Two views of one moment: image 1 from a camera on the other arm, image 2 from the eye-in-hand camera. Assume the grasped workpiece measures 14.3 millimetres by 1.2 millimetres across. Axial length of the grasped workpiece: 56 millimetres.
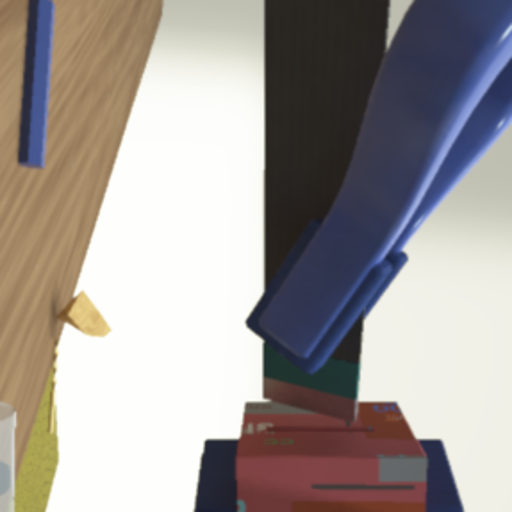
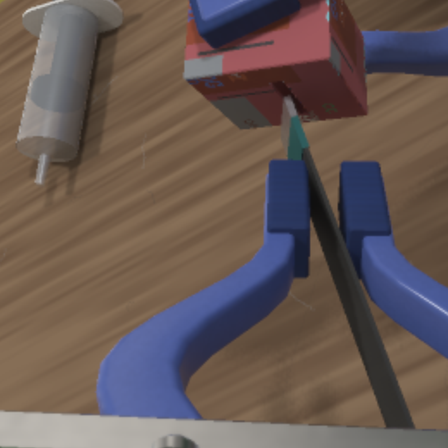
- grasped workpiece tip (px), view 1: (308, 408)
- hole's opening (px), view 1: (319, 429)
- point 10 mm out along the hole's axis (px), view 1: (319, 362)
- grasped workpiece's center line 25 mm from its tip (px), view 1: (315, 254)
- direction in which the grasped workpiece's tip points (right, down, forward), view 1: [0.02, 0.85, 0.52]
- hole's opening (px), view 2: (290, 99)
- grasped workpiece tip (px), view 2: (285, 117)
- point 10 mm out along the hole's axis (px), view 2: (290, 153)
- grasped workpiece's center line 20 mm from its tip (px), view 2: (323, 221)
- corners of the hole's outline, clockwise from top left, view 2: (270, 83), (281, 81), (308, 114), (298, 115)
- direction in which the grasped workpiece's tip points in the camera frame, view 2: [-0.26, -0.80, 0.54]
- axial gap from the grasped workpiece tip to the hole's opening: 3 mm
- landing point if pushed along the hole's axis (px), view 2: (285, 103)
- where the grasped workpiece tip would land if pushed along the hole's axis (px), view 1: (308, 425)
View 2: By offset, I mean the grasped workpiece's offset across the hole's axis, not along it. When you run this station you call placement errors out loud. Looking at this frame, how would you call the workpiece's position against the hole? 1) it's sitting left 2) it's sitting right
1
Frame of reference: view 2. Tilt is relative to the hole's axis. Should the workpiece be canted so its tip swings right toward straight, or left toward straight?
Right
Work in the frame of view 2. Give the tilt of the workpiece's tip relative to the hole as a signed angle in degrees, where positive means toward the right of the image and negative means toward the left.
-18°
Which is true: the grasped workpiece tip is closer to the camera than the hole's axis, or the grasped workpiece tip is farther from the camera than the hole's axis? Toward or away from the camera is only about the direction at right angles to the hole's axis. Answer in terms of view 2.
farther
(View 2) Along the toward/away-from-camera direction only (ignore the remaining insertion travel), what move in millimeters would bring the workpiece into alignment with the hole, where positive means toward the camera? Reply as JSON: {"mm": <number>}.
{"mm": 2}
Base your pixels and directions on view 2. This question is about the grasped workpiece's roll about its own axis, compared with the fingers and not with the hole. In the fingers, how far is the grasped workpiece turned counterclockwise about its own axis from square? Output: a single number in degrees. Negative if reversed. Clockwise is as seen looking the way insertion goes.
-2
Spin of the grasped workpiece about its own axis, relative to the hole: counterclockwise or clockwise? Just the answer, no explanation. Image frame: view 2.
clockwise
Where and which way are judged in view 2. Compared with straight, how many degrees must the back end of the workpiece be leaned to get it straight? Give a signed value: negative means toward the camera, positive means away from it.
+8°
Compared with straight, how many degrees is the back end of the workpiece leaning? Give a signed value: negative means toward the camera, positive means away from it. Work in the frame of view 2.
-8°
